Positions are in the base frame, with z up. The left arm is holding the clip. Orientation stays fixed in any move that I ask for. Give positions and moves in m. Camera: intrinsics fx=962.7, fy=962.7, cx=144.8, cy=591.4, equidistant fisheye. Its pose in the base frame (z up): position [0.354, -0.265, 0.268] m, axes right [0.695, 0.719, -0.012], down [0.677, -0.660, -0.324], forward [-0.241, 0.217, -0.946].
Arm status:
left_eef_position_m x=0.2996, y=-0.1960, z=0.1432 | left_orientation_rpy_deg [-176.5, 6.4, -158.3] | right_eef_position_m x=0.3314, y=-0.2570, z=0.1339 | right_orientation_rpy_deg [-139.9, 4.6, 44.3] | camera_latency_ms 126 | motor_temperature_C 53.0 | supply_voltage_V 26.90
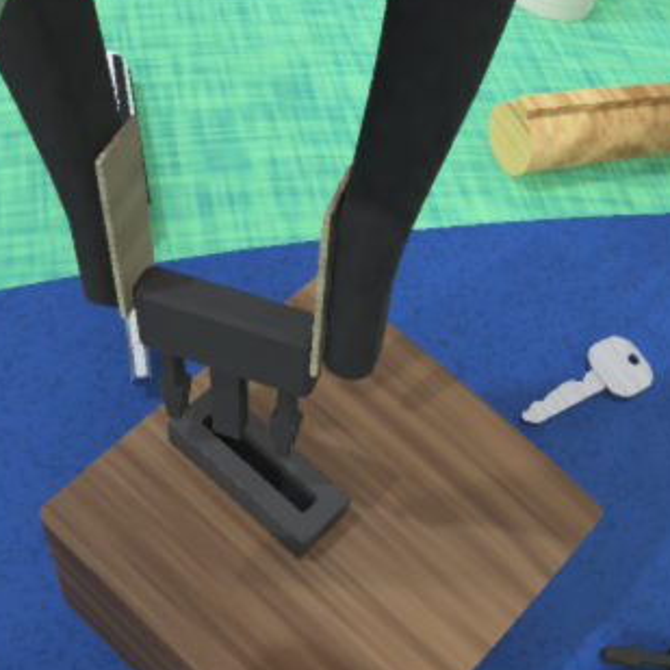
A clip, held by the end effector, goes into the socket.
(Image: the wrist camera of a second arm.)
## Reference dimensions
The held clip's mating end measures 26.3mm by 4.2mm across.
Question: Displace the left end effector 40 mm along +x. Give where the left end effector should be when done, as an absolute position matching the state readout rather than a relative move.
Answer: x=0.3396, y=-0.1960, z=0.1432
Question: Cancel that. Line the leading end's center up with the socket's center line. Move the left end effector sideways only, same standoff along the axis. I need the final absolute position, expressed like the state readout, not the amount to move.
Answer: x=0.3052, y=-0.1931, z=0.1432
